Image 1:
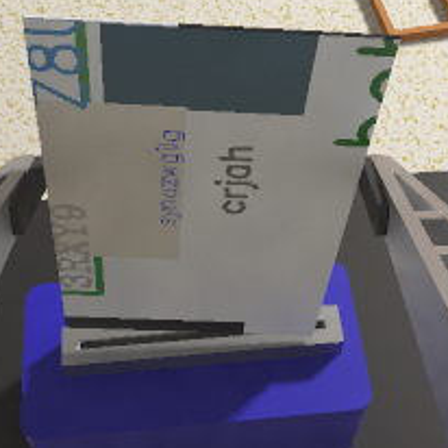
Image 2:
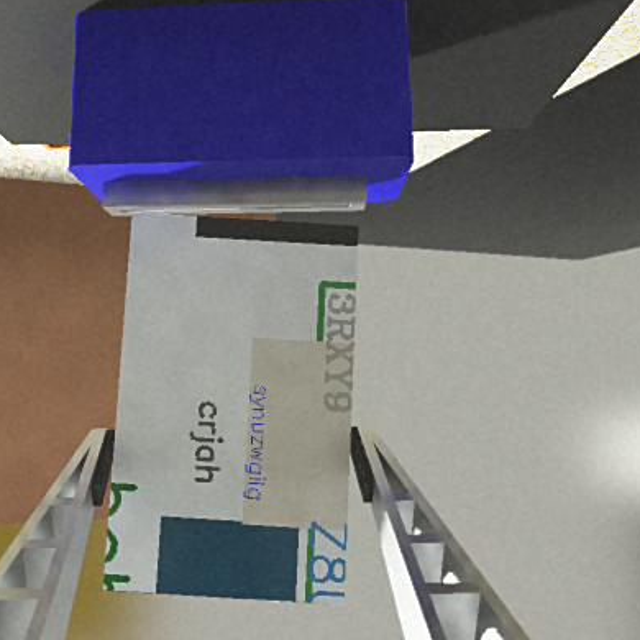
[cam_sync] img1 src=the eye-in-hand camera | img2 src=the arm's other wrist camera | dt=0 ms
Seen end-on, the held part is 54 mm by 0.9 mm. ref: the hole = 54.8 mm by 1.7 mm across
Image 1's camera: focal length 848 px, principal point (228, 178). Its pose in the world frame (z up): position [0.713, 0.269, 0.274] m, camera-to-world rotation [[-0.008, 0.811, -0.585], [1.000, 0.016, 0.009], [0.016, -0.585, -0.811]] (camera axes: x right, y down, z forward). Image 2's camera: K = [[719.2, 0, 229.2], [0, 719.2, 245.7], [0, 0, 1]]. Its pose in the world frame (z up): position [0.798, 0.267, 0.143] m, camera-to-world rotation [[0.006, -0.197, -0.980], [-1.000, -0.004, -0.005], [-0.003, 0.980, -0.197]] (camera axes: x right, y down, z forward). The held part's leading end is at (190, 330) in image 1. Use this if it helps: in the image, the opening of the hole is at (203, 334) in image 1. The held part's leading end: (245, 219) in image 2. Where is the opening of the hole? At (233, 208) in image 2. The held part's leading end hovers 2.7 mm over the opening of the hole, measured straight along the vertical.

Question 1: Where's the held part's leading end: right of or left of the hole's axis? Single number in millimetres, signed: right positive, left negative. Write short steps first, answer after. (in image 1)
Leading end at (190, 330), hole at (203, 334)
Gap along the axis ≈ 2.7 mm
Pushed straight in, it lands at (190, 335)
Its miss has a component of 12.3 px left
Scale that way ≈ 4.49 px/mm
Offset = 12.3 / 4.49 = 2.7 mm
So: -2.7

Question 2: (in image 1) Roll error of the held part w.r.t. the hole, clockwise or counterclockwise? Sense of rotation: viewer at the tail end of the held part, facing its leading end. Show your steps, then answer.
Across its leading end, its midline runs from (73, 326) to (306, 334)
Matched to the hole, that would run from (72, 337) to (304, 324)
So it's rolled about 6° clockwise
So: clockwise

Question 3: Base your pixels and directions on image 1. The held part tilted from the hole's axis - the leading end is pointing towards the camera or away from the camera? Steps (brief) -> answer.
If it were straight, the held part would be seen about 26° from end-on
It's seen about 30° from end-on
Its tail end leans 30 - 26 = 4° away from the camera, so its leading end points towards the camera
So: towards

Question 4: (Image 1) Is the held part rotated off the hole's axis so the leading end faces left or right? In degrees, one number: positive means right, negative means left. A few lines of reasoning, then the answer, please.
Leading end at (190, 330)
50 mm back along its center line: (201, 186)
If it were straight, that would be at (184, 202)
The difference has a component of 17.4 px right
At about 5.77 px/mm, that's 17.4 / 5.77 = 3.0 mm
Its tail end leans asin(3.0 / 50) = 3° that way, so its leading end points left
So: -3
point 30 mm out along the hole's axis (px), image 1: (201, 267)
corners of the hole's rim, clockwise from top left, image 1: (82, 341), (320, 321), (321, 327), (82, 348)
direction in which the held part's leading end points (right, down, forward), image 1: [-0.07, 0.64, 0.76]
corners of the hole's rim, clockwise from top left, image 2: (123, 210), (346, 205), (346, 206), (125, 211)
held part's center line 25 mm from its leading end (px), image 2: (239, 324)
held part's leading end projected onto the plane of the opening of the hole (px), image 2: (245, 208)

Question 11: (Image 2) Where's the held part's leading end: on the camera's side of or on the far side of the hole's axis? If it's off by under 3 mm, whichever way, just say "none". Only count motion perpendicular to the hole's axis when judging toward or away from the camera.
none
